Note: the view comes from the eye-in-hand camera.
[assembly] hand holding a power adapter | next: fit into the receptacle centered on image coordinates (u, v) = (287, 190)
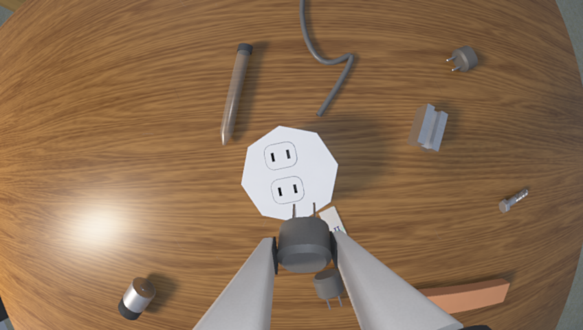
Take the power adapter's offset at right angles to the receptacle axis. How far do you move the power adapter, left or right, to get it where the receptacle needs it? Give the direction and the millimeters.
13 mm left
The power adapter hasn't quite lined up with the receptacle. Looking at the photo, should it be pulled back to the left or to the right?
It should be pulled back to the left.
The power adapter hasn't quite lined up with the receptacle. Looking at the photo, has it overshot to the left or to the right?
It has overshot to the right.
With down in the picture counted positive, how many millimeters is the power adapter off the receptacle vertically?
5 mm
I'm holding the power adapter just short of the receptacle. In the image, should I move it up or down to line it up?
up
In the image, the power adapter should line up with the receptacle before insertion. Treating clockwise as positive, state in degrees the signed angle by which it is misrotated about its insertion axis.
+6°
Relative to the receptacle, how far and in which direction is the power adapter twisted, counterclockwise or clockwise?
It's twisted 6° clockwise.
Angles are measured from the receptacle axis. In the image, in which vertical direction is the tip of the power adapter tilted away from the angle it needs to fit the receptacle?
Up
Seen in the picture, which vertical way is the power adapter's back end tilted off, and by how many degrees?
Down, 32°
